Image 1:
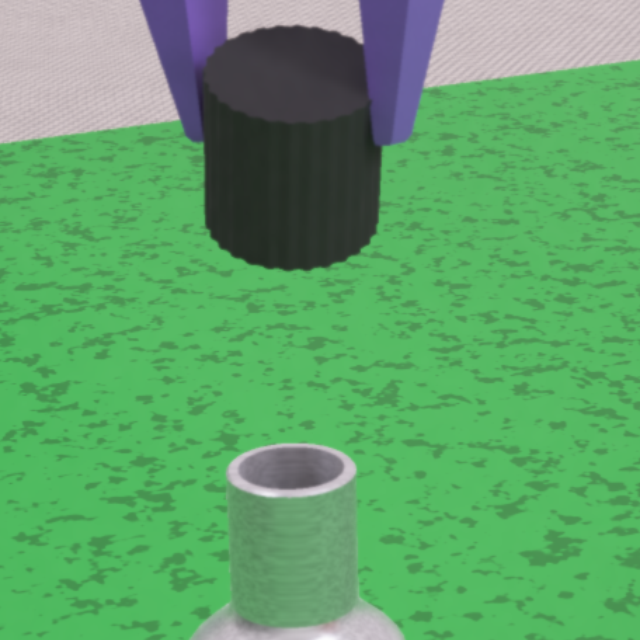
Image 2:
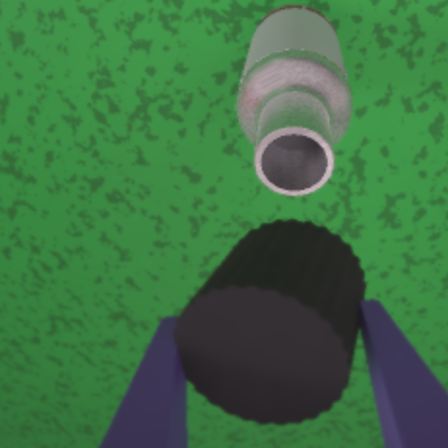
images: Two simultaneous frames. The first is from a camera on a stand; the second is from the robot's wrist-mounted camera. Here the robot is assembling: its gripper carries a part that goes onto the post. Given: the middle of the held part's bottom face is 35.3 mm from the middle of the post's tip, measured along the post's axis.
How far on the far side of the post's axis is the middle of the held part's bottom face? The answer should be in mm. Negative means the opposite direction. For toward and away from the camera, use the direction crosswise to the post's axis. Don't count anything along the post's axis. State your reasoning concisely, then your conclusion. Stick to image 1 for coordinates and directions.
Image 1: leading end at (291, 218), post at (291, 467)
Image 2: leading end at (295, 282), post at (294, 163)
Let g be the gap along the axis, d the offset away from image 1's camera, and s the offset to the right in image 1
s ≈ 1.0 mm
In image 1 it looks 33.2 mm out along the axis: 0.92 g + 0.4 d = 33.2
In image 2 it looks 0.3 mm across the axis (right is positive): 0.53 d - 0.85 s = 0.3
Solving: g = 35.1 mm, d = 2.2 mm
Answer: +2.2
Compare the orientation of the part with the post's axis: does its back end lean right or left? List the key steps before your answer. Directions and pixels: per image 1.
Leading end at (291, 218)
20 mm back along its center line: (294, 92)
If it were straight, that would be at (287, 72)
The difference has a component of 5.5 px right
At about 7.74 px/mm, that's 5.5 / 7.74 = 0.7 mm
Its back end leans asin(0.7 / 20) = 2° that way, so its leading end points left
Answer: Right
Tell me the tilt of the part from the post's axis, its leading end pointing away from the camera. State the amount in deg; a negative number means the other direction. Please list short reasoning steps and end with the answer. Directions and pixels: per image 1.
If it were straight, the part would be seen about 73° from end-on
It's seen about 54° from end-on
Its back end leans 73 - 54 = 19° toward the camera, so its leading end points away from the camera
Answer: +19
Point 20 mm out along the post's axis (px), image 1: (287, 331)
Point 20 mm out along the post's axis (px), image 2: (293, 217)
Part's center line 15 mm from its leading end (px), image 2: (273, 330)
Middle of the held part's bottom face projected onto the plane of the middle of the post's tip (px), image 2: (295, 172)
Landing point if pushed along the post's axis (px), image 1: (298, 461)
